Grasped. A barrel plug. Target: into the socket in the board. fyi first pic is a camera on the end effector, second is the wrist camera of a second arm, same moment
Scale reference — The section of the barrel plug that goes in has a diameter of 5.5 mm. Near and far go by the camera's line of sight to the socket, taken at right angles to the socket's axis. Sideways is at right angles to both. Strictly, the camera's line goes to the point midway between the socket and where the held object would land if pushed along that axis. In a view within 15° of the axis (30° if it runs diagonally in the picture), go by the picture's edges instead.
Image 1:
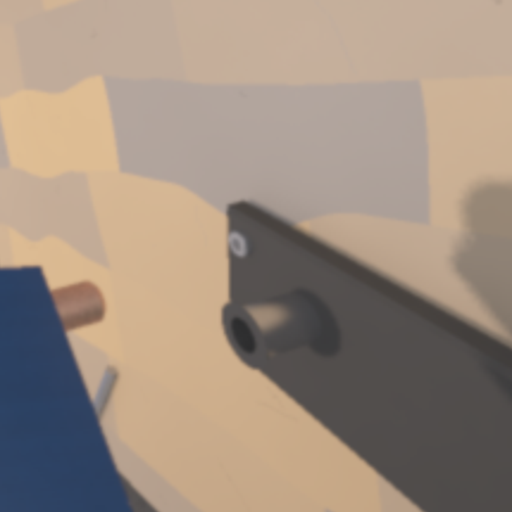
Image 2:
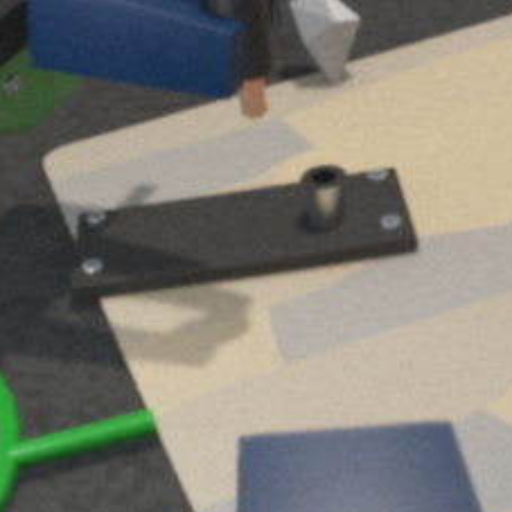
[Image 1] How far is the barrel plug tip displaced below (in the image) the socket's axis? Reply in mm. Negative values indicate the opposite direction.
-10.4
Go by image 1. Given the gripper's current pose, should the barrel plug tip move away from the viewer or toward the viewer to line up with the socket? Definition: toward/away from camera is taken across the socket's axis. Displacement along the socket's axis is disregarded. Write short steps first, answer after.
Image 1: tip at [98, 299], socket at [243, 335]
Image 2: tip at [255, 114], socket at [323, 176]
Let g be the gap along the axis, d the offset away from image 1's camera, and s the offset downward in image 1
s ≈ -10.4 mm
In image 1 it looks 15.1 mm out along the axis: 0.86 g + 0.51 d + 0.02 s = 15.1
In image 2 it looks -12.5 mm across the axis (right is positive): 0.74 d - 0.67 s = -12.5
Solving: g = 33.4 mm, d = -26.3 mm
=> Away
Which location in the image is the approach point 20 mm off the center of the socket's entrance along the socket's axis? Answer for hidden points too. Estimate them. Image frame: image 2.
[314, 104]
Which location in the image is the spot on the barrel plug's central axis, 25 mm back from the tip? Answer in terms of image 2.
[238, 6]
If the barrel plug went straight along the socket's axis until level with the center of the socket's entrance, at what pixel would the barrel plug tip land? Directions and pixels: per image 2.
[275, 243]
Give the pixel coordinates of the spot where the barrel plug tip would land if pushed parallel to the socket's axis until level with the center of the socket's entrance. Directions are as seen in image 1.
[305, 241]
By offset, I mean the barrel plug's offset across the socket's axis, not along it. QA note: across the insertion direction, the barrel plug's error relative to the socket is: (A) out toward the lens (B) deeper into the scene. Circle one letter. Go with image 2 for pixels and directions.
A
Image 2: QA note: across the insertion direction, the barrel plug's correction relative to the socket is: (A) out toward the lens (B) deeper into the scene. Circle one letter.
B
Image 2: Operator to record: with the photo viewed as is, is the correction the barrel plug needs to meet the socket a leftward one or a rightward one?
Rightward
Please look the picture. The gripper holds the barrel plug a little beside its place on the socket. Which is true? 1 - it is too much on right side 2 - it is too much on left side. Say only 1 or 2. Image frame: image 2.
2
